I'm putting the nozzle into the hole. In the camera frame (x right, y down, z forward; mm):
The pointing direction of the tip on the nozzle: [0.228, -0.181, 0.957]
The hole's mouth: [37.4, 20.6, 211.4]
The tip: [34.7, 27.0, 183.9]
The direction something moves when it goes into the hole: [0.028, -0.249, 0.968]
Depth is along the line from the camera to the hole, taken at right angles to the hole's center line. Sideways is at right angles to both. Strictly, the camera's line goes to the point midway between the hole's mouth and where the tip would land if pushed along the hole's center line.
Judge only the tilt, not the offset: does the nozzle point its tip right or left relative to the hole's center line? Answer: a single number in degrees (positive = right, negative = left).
9

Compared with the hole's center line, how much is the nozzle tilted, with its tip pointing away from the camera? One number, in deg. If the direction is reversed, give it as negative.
8

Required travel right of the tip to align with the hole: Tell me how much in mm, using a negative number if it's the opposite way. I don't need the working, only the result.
1.5

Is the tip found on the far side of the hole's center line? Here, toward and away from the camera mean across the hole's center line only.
No
